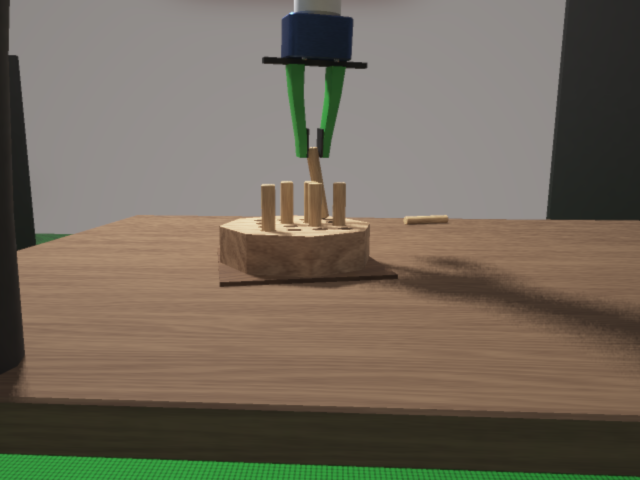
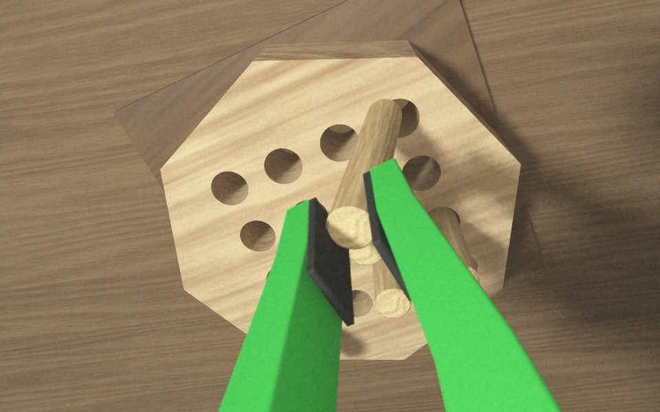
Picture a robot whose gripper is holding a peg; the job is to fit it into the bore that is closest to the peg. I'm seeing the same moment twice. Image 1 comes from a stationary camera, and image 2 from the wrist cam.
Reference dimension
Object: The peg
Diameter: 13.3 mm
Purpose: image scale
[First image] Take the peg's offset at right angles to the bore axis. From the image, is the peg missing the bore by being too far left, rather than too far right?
Yes
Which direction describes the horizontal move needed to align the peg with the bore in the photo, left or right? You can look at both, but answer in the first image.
Right
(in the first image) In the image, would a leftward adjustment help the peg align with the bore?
No
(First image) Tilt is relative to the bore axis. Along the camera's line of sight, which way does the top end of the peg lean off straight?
Toward the camera
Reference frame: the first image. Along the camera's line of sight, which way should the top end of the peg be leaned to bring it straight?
Away from the camera
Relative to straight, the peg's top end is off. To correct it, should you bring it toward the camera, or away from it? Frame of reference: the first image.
away
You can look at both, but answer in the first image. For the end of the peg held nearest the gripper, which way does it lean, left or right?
left
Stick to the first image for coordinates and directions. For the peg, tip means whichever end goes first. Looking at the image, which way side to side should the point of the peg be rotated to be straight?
Left
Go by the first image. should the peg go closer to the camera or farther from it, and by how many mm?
closer to the camera, 3 mm
